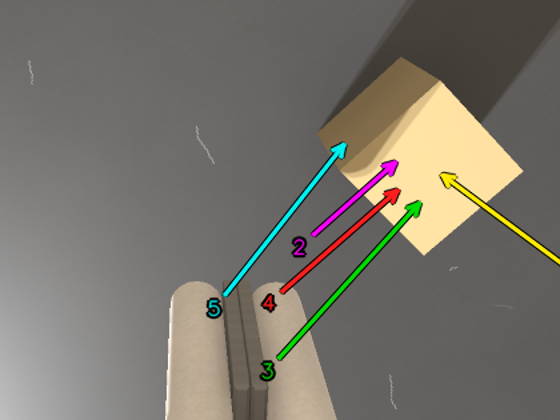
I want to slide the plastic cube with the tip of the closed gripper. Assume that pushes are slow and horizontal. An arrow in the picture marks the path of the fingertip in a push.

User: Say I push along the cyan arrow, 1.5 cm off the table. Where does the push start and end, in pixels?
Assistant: From (225, 294) to (343, 145)

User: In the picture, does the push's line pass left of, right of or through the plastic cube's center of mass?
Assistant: Left of it

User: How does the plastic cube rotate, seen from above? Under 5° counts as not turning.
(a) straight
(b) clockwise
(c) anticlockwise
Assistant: b
